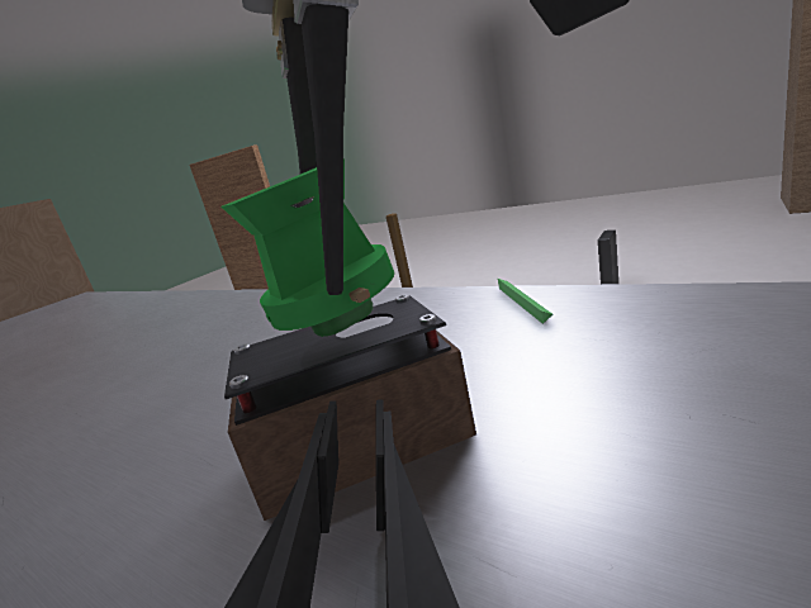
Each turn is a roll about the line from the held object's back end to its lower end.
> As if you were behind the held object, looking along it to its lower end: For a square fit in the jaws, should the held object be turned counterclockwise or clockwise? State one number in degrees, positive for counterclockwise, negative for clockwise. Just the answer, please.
-15
